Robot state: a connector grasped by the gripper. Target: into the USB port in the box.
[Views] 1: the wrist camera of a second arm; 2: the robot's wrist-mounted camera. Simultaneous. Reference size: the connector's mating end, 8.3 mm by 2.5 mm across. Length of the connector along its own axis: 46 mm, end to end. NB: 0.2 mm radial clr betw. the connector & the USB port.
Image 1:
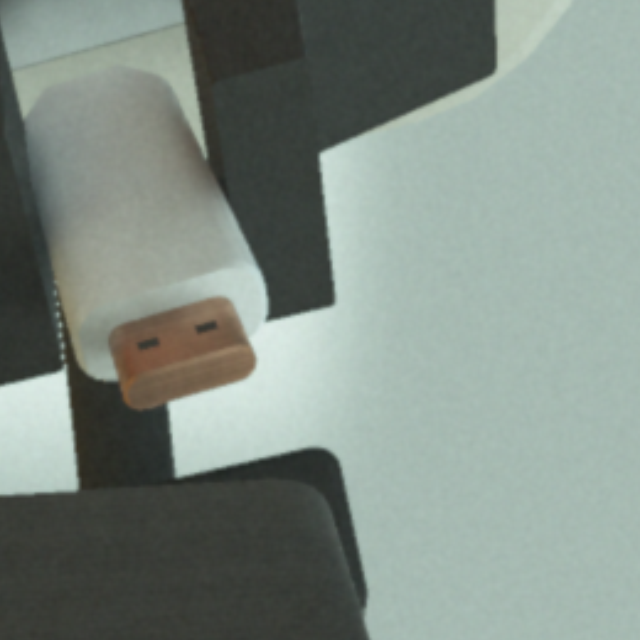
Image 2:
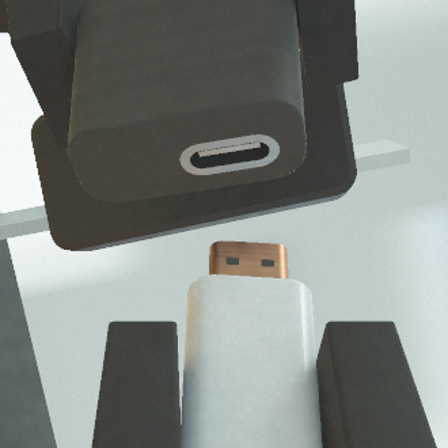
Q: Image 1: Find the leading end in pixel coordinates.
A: [190, 379]

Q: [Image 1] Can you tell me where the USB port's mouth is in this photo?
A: [189, 545]

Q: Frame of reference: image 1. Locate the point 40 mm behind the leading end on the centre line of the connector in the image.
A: [99, 129]

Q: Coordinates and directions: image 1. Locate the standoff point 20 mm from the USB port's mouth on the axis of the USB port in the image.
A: [139, 329]

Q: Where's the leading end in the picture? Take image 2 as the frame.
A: [248, 249]

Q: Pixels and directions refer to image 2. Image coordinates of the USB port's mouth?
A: [229, 155]

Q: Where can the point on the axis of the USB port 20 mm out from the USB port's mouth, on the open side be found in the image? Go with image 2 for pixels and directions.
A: [233, 311]

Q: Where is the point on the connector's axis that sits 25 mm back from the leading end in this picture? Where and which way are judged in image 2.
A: [250, 438]

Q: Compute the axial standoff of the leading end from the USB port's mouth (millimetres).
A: 9.5 mm

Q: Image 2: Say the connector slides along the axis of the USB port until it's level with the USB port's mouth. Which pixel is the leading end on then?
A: [245, 180]

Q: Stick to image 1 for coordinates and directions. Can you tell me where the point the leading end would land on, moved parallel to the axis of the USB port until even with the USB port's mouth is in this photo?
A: [218, 488]

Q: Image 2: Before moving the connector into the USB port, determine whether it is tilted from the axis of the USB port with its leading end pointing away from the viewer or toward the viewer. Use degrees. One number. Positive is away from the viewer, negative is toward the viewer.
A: 11

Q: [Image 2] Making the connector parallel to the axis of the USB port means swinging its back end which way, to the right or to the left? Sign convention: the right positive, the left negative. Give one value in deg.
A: 1

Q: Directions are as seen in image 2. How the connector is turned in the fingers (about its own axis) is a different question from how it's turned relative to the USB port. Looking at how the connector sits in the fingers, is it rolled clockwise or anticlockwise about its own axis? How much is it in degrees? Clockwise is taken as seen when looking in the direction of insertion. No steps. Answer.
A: clockwise, 1°

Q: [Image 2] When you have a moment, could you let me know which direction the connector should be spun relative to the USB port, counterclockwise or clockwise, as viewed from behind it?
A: Counterclockwise

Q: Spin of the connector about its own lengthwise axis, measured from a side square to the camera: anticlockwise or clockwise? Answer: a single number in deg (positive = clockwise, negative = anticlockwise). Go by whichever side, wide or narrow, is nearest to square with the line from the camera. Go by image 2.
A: 7

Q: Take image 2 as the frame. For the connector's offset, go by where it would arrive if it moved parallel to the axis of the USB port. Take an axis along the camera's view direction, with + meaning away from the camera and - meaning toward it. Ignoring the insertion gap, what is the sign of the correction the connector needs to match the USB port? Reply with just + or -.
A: -

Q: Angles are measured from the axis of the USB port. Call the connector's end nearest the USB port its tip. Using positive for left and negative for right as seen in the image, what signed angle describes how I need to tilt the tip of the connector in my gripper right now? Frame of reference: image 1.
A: 3°

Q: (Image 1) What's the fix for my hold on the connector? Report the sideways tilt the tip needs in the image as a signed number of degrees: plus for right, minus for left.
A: -3°
